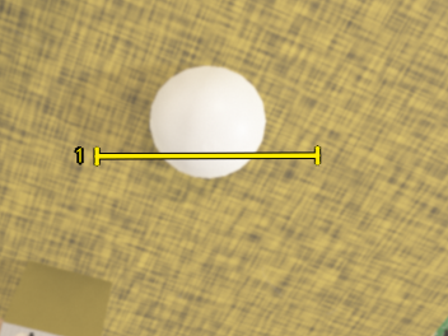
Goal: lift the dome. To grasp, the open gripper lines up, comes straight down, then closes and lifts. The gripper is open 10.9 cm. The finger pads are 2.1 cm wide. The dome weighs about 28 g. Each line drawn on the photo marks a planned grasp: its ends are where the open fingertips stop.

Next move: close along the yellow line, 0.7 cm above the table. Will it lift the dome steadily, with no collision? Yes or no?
Yes
